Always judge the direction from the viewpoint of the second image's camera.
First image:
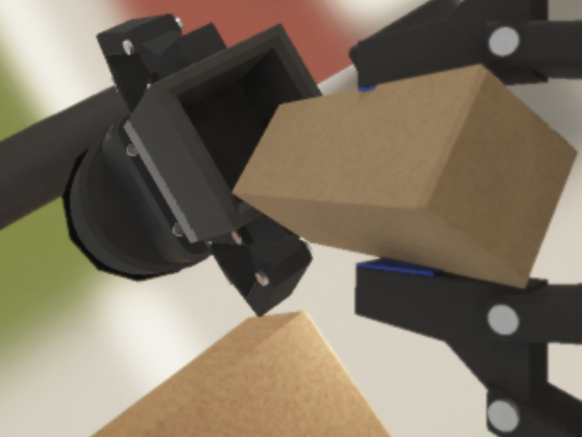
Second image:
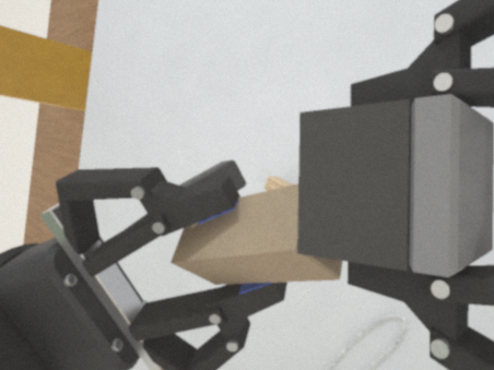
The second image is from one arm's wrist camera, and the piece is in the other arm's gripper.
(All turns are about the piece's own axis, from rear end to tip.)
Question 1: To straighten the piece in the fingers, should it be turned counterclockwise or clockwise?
Clockwise

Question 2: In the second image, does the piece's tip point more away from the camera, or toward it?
Toward

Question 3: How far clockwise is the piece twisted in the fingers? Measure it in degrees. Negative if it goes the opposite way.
-30
